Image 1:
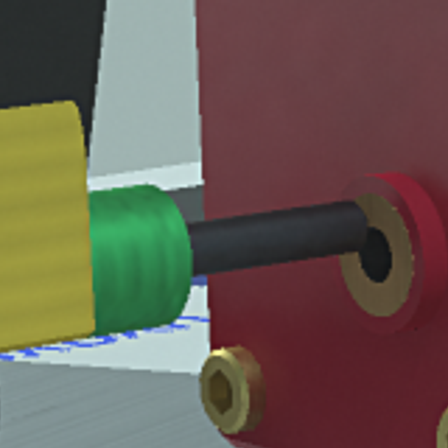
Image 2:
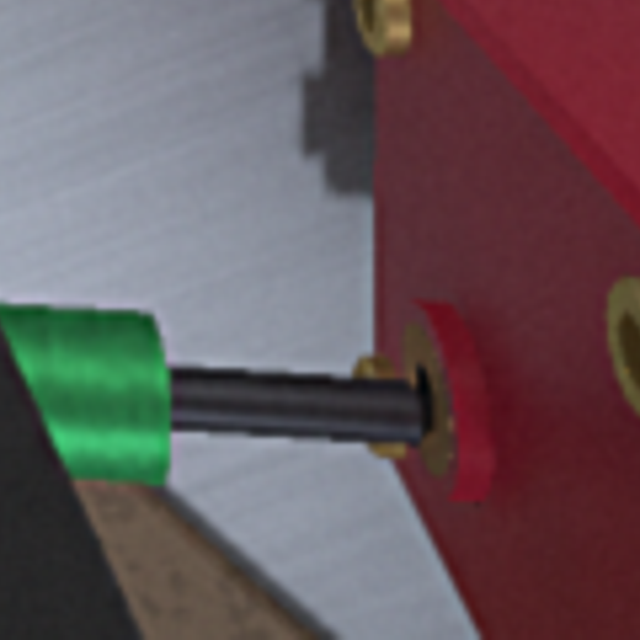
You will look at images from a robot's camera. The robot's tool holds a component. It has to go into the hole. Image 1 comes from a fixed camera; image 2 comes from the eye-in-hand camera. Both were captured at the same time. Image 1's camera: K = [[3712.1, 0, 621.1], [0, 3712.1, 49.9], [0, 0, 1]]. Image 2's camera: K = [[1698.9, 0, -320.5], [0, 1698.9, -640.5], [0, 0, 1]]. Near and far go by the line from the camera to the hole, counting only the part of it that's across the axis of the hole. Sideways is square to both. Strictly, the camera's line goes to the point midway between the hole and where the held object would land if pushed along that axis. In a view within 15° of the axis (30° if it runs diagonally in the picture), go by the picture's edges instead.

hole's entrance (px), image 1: (375, 255)
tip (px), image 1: (358, 225)
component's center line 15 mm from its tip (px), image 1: (189, 250)
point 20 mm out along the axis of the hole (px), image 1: (152, 290)
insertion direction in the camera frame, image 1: [0.76, -0.09, 0.64]
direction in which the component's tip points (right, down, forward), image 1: [0.78, -0.09, 0.62]
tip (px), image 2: (420, 413)
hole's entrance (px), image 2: (425, 397)
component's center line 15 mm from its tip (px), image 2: (199, 399)
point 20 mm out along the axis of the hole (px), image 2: (137, 386)
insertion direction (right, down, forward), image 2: [1.00, -0.01, -0.08]
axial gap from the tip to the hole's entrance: 1.2 mm
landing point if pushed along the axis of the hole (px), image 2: (438, 414)
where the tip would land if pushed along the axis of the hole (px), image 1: (370, 223)
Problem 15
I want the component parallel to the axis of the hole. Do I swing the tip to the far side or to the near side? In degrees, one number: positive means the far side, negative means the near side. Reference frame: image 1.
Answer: 1
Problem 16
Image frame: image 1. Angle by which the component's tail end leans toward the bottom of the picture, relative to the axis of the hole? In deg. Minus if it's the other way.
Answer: 0
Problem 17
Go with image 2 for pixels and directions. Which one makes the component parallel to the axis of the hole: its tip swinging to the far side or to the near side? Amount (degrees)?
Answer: 1° to the near side
